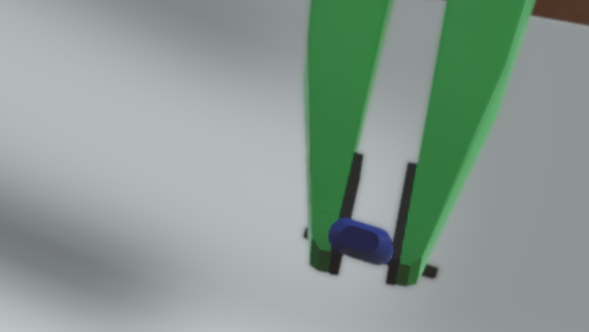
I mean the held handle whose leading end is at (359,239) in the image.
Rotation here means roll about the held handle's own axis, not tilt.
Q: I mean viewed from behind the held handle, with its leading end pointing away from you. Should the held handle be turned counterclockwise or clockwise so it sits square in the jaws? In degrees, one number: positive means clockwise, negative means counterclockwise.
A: +7

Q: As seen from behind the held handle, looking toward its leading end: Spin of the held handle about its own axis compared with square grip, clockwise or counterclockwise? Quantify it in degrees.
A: counterclockwise, 7°

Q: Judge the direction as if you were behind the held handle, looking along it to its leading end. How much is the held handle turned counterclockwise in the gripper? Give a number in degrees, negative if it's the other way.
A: +7

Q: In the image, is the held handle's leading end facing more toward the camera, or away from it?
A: toward
